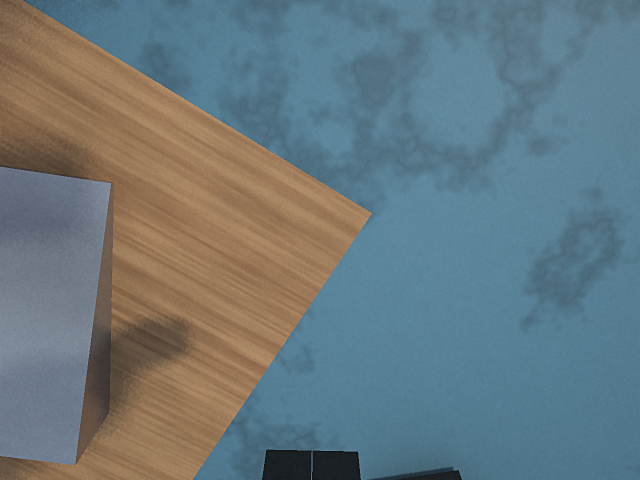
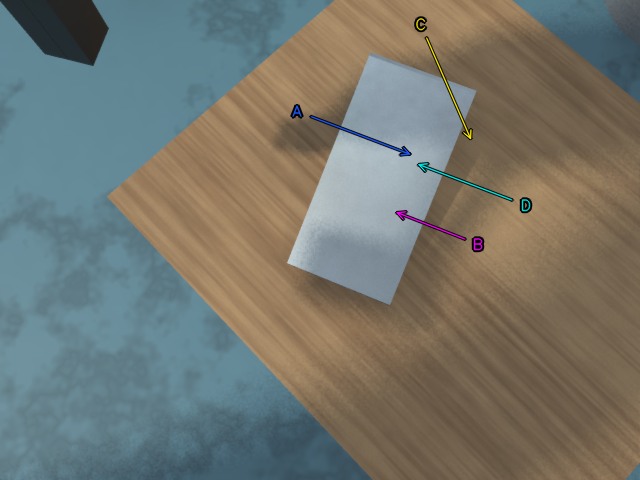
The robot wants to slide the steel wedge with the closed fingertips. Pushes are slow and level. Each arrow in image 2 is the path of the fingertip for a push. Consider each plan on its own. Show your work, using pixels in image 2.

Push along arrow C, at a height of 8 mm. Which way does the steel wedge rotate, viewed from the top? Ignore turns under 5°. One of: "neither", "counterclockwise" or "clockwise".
Center of mass: [389, 157]
Path: [426, 37] to [470, 138]
Looking along the push, its line passes 46 mm left of the center of mass.
Pushing on the left turns it clockwise.
Answer: clockwise

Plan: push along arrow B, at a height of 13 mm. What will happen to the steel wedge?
Center of mass: [389, 157]
Path: [464, 239] to [397, 212]
Looking along the push, its line passes 28 mm left of the center of mass.
Pushing on the left turns it clockwise.
Answer: It slides, and turns clockwise by about 20° (seen from above).
